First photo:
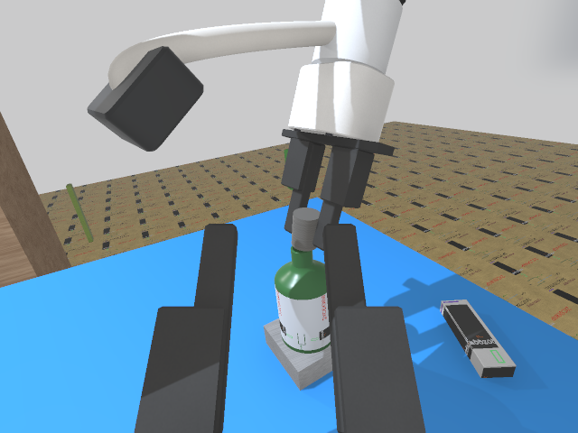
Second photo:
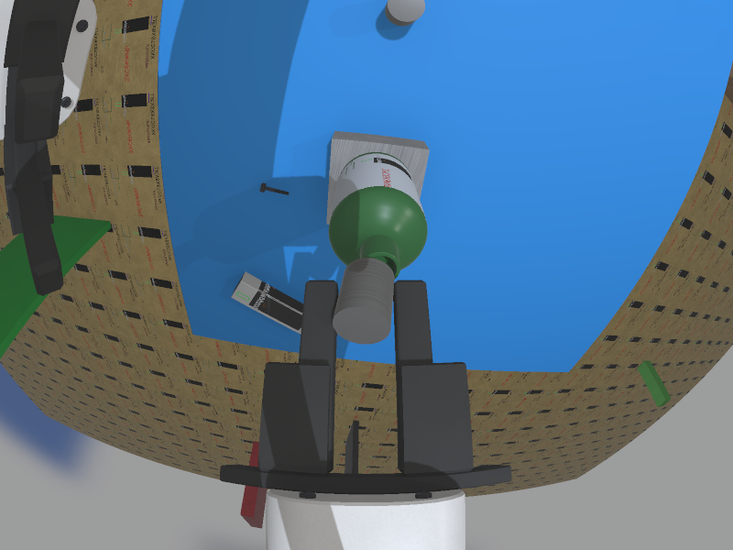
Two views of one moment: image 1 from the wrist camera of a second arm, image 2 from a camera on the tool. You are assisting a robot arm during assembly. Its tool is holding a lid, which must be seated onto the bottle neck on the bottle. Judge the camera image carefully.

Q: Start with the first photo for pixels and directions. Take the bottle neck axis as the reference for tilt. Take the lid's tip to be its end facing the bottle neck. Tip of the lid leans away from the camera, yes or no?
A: Yes
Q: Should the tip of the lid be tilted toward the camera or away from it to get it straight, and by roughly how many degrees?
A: Toward the camera, 2.4°
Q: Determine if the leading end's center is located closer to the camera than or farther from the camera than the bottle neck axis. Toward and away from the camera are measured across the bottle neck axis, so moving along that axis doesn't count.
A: closer
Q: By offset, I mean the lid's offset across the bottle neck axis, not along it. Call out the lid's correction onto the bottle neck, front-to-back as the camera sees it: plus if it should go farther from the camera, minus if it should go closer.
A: +3.9 mm
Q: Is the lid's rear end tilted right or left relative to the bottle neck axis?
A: right
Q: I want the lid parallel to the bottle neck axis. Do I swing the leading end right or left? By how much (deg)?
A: right, 7.3°
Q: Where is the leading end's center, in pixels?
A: x=304, y=243
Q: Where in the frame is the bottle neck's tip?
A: x=301, y=247
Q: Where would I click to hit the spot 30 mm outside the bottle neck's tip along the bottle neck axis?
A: x=298, y=215
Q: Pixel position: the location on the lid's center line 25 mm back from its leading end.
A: x=306, y=216
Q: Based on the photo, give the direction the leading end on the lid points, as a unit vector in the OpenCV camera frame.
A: [-0.03, 0.88, 0.47]
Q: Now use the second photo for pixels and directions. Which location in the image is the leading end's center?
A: x=369, y=277
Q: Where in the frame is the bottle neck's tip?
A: x=380, y=269
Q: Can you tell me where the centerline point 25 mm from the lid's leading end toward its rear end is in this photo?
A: x=362, y=321
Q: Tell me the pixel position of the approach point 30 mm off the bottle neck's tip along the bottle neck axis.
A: x=382, y=317
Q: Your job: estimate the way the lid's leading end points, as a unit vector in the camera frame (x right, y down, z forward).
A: [0.11, -0.66, 0.74]
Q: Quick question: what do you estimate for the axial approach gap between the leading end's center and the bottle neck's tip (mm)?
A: 5.6 mm
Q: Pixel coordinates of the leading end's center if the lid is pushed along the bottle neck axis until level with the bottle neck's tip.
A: x=369, y=269
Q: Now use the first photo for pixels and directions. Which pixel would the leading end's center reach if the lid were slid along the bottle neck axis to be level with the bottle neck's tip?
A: x=305, y=249
